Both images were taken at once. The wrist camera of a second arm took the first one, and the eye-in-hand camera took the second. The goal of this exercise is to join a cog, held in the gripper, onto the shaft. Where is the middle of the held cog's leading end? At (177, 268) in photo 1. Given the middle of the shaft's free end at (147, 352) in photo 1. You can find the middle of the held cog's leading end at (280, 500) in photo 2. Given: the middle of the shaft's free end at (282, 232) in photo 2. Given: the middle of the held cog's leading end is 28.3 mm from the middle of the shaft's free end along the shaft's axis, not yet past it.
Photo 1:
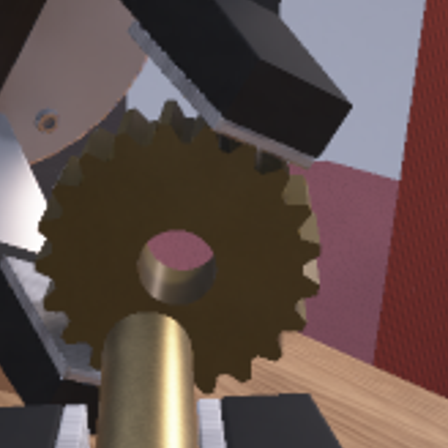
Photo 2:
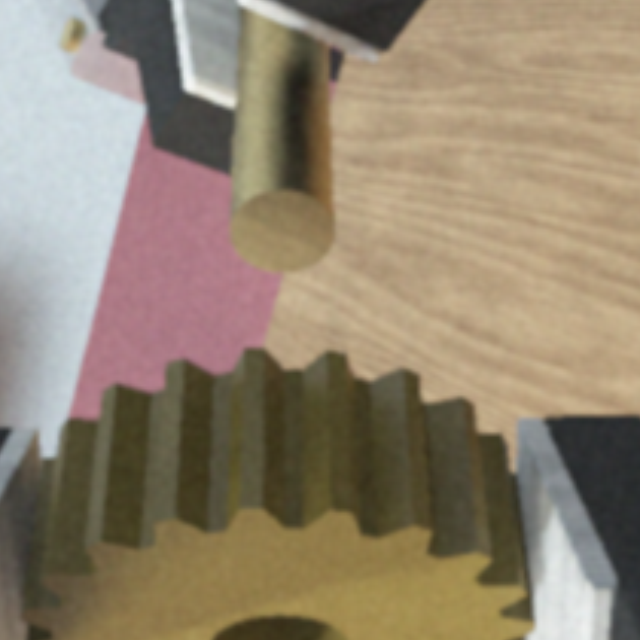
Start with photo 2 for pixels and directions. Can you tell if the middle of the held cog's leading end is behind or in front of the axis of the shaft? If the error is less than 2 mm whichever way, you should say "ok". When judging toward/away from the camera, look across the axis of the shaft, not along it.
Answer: Behind
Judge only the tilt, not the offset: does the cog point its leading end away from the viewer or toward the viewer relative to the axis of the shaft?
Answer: Toward
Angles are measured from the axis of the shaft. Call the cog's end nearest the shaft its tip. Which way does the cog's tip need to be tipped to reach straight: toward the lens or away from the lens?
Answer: Away from the lens, by 4.9°.
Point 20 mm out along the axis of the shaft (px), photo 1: (148, 279)
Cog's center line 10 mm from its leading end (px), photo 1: (181, 243)
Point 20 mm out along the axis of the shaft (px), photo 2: (281, 389)
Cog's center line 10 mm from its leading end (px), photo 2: (280, 609)
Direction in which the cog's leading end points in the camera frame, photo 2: [-0.02, -0.81, 0.58]
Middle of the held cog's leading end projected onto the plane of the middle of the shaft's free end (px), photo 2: (281, 268)
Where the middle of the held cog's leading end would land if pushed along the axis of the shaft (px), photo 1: (182, 368)
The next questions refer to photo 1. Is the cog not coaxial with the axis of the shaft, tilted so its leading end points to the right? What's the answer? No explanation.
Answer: No
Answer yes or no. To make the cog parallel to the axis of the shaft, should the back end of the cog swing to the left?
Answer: Yes
